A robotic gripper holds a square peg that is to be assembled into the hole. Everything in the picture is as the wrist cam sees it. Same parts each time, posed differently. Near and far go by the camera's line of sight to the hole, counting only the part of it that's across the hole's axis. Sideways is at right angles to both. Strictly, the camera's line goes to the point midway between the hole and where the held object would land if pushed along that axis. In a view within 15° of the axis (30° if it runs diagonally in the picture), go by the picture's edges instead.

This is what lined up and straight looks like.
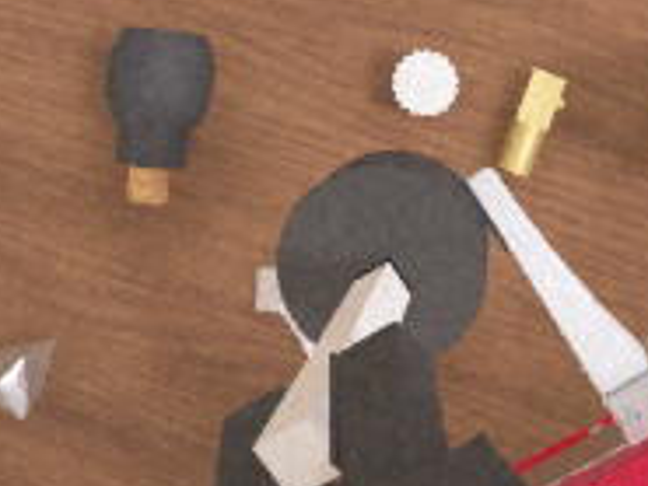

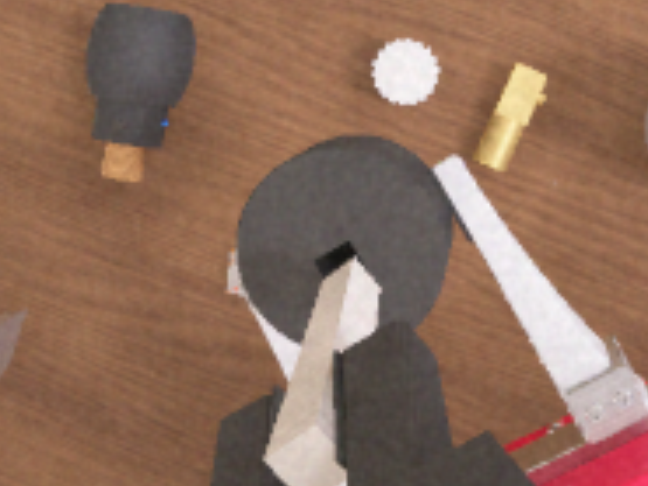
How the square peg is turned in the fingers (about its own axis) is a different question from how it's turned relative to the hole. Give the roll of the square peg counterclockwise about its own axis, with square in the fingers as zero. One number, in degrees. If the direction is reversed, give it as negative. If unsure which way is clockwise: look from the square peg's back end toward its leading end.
5
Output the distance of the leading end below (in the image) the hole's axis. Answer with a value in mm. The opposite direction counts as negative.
3
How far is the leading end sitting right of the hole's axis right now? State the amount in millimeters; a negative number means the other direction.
2
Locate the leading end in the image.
[351, 284]
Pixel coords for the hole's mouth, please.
[342, 269]
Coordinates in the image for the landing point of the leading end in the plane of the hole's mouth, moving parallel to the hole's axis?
[351, 283]
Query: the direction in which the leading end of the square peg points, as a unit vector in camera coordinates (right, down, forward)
[0.10, -0.18, 0.98]

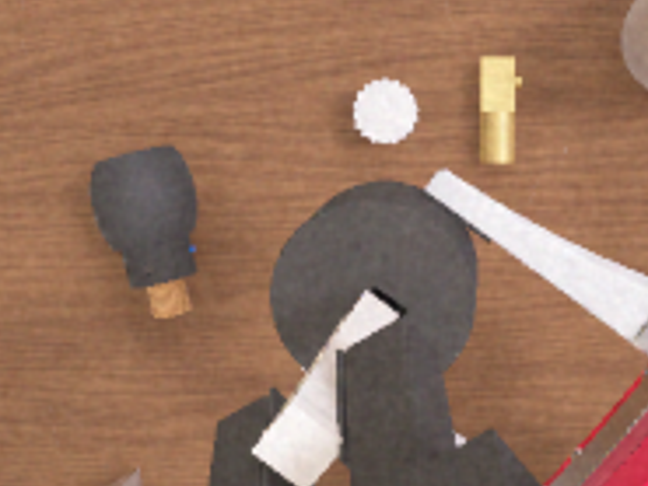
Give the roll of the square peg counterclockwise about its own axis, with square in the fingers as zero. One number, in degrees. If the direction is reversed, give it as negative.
20
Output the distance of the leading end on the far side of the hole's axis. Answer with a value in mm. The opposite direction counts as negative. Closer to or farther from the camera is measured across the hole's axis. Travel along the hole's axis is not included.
0
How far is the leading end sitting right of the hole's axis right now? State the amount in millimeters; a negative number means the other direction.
-2
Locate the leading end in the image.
[370, 317]
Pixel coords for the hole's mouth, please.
[379, 314]
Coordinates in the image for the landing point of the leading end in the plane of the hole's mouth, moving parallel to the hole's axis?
[373, 309]
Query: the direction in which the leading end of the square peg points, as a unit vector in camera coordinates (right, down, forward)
[0.17, -0.05, 0.98]

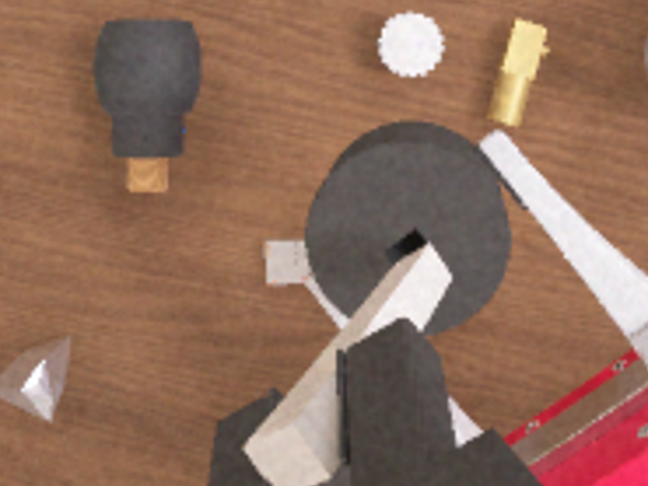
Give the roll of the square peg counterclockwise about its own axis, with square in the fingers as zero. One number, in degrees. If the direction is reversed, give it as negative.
0
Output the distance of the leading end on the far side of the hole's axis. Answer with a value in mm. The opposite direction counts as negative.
-1
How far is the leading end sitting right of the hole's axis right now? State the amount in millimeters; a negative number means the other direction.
3
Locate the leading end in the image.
[424, 270]
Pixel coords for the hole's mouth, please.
[412, 255]
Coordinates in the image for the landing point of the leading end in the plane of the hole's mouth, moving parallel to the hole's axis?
[425, 253]
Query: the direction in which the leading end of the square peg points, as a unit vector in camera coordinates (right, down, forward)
[0.33, -0.22, 0.92]

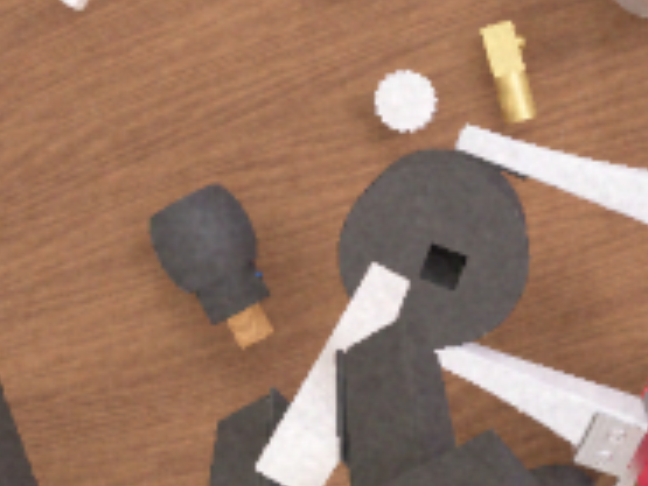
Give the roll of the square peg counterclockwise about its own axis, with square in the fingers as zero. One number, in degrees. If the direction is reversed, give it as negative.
28
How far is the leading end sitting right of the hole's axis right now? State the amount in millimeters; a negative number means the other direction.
-12
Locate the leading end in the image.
[381, 289]
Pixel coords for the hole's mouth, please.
[443, 267]
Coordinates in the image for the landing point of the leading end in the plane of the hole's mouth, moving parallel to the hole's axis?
[395, 260]
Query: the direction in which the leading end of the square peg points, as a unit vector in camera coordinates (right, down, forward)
[0.20, -0.16, 0.97]

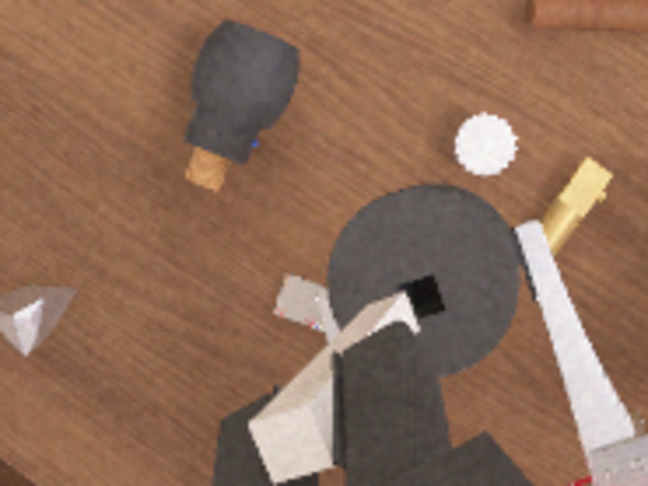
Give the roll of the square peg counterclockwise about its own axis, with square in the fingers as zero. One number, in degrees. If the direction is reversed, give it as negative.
-11
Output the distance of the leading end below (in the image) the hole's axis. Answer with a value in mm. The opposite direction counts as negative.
1
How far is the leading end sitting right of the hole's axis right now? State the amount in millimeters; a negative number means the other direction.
-4
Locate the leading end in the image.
[393, 317]
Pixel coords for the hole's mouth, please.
[421, 298]
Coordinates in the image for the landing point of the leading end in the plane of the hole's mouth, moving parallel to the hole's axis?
[407, 300]
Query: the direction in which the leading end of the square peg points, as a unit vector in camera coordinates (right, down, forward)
[0.25, -0.05, 0.97]

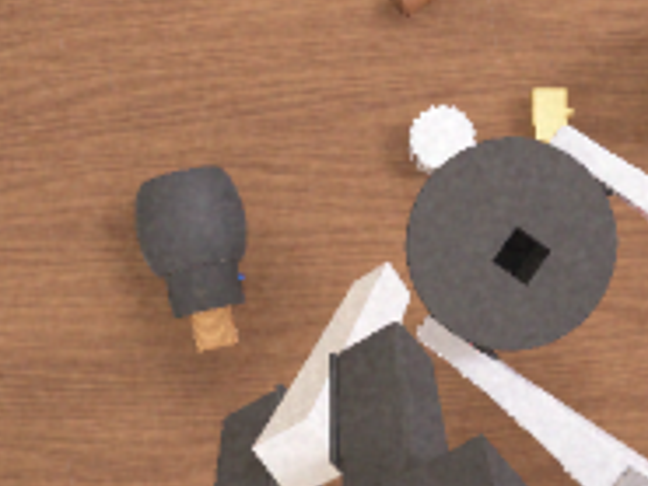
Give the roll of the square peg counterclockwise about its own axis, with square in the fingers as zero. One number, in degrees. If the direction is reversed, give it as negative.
0
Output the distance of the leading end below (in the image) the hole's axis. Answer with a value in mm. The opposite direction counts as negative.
8
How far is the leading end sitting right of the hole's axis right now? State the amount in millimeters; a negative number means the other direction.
-33
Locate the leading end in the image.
[382, 288]
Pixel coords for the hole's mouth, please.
[521, 256]
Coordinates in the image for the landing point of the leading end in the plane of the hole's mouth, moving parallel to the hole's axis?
[382, 288]
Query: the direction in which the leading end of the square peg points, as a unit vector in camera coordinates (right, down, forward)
[0.20, -0.16, 0.97]

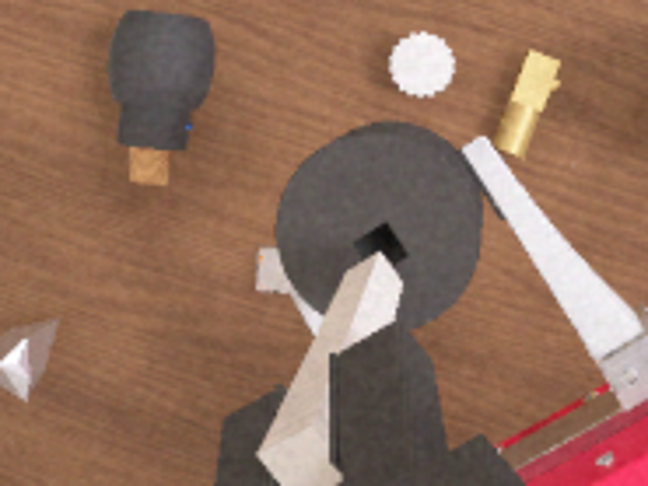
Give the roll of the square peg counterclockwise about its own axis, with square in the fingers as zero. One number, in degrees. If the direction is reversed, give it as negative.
0
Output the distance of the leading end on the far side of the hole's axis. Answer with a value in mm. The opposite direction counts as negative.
4
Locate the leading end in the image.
[374, 277]
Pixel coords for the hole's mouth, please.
[380, 249]
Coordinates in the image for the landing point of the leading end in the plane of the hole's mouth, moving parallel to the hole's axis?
[380, 267]
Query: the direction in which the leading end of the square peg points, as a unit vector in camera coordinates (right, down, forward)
[0.17, -0.20, 0.96]
